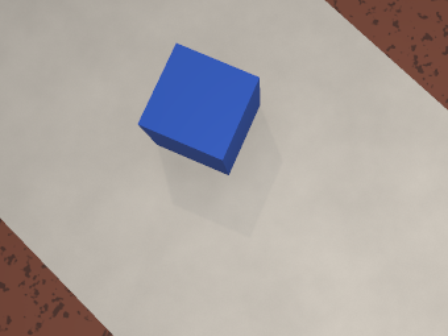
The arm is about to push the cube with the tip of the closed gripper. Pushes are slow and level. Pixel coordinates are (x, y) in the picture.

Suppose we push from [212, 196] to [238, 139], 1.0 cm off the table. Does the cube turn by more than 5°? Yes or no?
Yes
